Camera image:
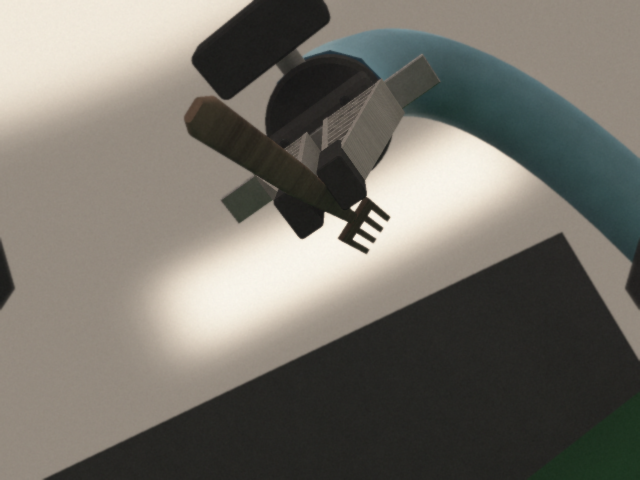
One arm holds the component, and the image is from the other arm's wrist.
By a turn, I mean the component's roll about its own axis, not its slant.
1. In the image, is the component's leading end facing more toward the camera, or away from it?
Toward
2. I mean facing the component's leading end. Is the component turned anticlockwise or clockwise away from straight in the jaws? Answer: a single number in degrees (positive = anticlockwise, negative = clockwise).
24.8
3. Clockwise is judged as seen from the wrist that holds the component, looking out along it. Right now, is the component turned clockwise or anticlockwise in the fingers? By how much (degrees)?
Clockwise, 24.8 deg
